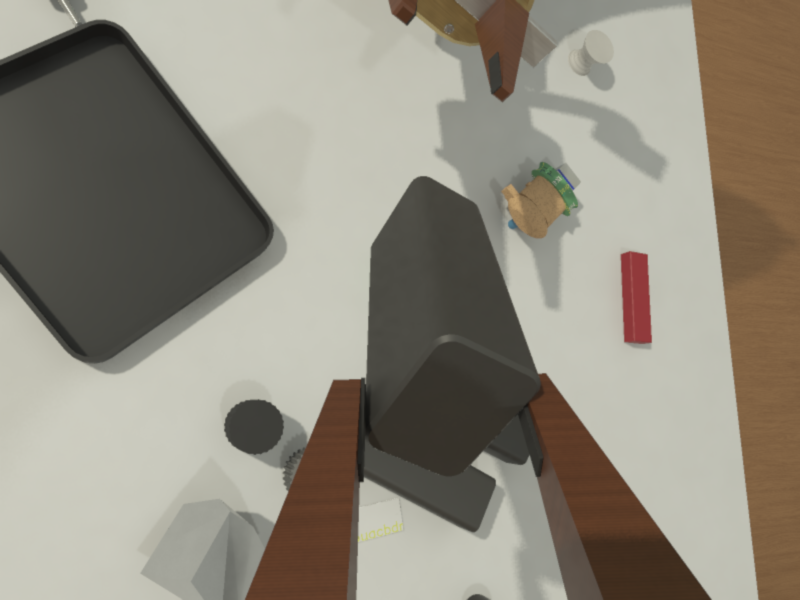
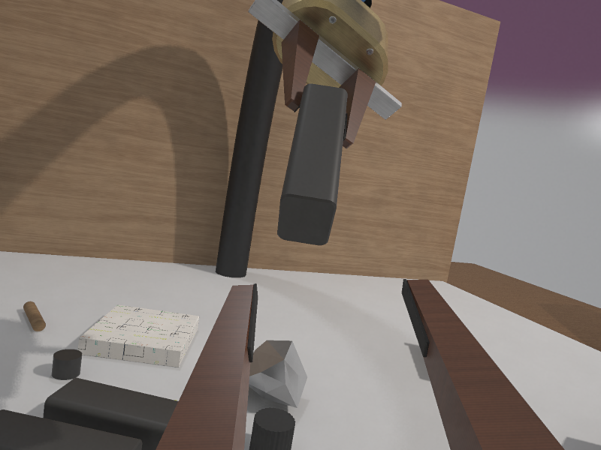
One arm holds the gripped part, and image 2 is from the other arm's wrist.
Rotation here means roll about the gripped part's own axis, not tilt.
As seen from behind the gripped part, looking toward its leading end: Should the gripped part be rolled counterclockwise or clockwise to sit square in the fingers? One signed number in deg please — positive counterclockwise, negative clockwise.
32
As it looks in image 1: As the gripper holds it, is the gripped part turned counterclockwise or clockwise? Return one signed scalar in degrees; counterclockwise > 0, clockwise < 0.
-32
